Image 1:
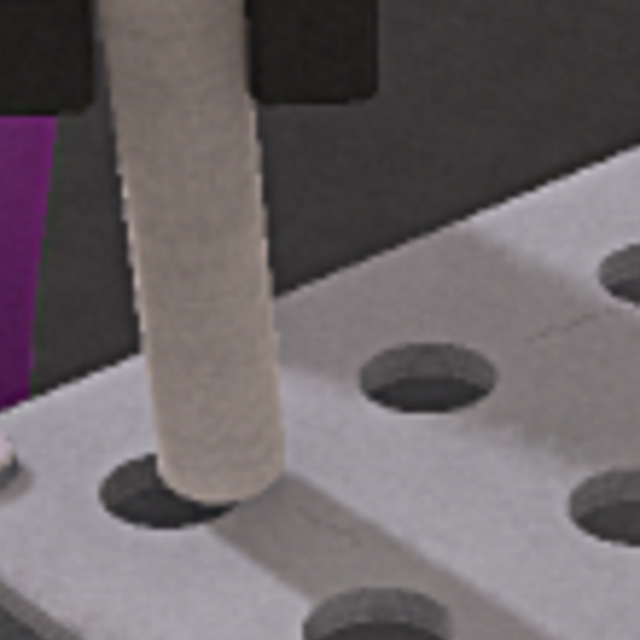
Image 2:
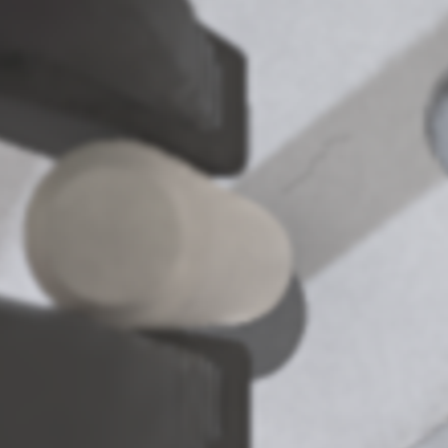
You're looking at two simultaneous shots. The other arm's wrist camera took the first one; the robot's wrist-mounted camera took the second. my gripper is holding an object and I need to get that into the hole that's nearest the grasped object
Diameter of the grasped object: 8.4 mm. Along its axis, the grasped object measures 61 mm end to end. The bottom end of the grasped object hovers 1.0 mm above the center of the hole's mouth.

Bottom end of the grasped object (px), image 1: [223, 472]
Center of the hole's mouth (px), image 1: [171, 489]
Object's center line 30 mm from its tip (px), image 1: [180, 84]
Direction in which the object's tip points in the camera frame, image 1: [0.07, 0.59, 0.80]
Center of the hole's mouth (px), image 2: [239, 313]
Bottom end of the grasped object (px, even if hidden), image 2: [231, 261]
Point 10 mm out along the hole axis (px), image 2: [198, 307]
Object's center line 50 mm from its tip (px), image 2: [143, 241]
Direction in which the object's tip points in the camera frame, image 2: [-0.01, -0.05, 1.00]
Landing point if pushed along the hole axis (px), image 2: [235, 262]
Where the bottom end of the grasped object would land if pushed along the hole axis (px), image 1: [224, 484]
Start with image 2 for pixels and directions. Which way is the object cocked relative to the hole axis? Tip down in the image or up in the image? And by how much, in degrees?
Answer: 0°
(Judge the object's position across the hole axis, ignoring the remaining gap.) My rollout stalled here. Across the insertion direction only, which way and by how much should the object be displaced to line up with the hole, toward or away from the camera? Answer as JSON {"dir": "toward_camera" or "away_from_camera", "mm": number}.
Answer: {"dir": "toward_camera", "mm": 0.9}
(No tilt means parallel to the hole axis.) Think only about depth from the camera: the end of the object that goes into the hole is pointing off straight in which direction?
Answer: Away from the camera
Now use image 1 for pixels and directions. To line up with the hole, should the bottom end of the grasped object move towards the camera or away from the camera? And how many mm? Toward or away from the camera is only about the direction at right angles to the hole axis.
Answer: Towards, 0.2 mm
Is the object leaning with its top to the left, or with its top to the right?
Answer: Top to the left
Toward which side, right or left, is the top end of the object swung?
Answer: left
